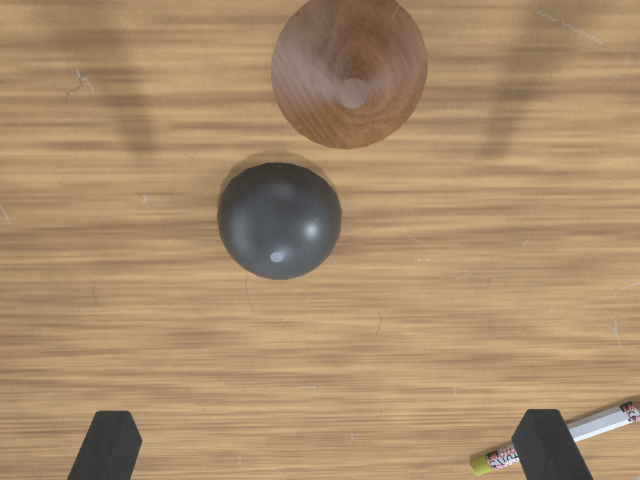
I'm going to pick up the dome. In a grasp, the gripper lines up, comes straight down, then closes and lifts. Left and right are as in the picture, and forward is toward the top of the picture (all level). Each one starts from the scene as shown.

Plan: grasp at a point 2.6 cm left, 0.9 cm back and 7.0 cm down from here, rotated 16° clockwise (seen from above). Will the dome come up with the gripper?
No

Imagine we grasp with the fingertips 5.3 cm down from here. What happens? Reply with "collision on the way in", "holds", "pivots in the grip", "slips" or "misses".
misses

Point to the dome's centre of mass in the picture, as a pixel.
(279, 231)
